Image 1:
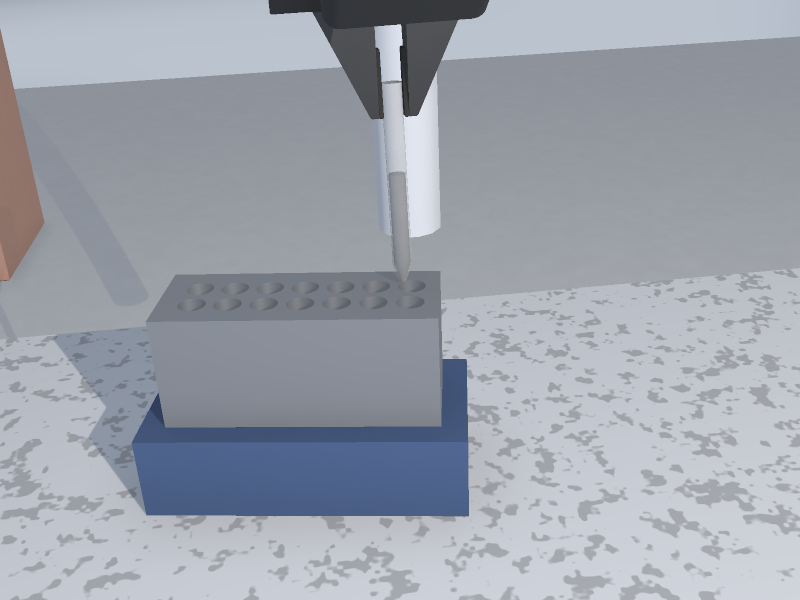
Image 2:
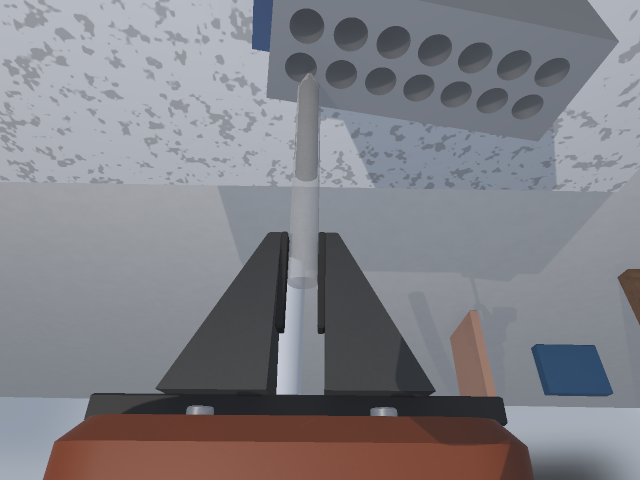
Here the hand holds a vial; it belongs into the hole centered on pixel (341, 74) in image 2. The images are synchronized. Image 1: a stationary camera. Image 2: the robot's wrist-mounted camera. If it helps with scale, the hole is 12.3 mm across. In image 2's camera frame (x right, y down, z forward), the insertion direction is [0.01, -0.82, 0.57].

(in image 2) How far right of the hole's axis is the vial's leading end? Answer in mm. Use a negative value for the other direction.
-12
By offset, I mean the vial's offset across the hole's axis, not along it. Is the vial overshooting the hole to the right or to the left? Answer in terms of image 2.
left
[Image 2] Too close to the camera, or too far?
Too close.
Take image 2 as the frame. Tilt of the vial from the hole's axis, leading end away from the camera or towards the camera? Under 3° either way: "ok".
towards
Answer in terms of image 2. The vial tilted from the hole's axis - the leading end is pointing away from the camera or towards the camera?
towards
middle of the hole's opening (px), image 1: [376, 286]
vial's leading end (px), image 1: [403, 280]
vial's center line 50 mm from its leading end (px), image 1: [396, 169]
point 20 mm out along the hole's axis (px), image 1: [373, 245]
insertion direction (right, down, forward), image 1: [0.04, 0.89, 0.45]
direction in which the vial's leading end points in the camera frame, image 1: [0.06, 0.93, 0.37]
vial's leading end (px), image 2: [309, 75]
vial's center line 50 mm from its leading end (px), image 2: [306, 178]
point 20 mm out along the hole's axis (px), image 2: [342, 107]
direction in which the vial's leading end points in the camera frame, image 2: [0.01, -0.87, 0.49]
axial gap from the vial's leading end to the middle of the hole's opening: 2 mm
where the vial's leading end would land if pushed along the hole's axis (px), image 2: [309, 71]
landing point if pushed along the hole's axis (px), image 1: [403, 285]
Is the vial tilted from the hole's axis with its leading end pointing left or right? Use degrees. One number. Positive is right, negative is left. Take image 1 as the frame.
+1
